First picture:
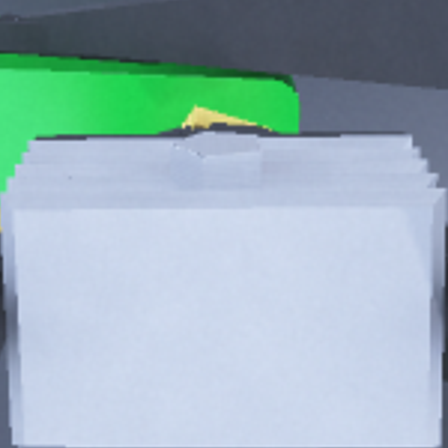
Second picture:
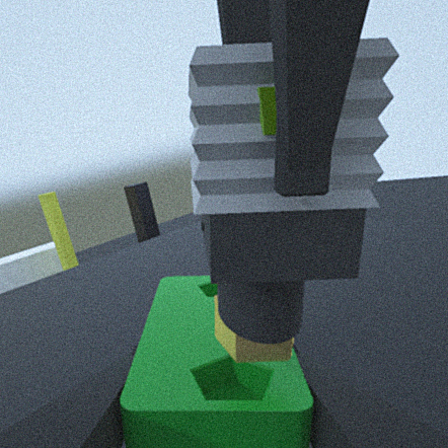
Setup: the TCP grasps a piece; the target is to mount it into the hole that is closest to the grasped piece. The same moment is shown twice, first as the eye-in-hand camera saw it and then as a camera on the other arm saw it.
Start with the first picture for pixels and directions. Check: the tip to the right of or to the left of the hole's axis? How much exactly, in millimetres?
right, 0.6 mm
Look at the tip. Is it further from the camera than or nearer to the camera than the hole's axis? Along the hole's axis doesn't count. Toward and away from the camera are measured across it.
nearer
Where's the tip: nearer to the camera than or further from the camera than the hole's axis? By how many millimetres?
nearer, 7.0 mm
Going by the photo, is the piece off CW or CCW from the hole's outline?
It's off 3° CCW.
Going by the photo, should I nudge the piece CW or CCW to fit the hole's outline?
Nudge it 3° CW.
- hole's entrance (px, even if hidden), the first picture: [215, 184]
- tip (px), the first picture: [218, 166]
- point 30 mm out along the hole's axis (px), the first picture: [216, 237]
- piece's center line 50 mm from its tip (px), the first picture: [220, 265]
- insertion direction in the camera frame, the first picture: [0.06, -0.19, 0.98]
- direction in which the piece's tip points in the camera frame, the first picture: [0.05, -0.19, 0.98]
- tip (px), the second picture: [256, 344]
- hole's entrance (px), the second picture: [232, 377]
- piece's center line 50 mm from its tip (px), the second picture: [261, 166]
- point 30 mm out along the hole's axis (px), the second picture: [232, 285]
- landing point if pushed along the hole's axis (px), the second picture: [256, 377]
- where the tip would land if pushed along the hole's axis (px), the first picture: [217, 150]
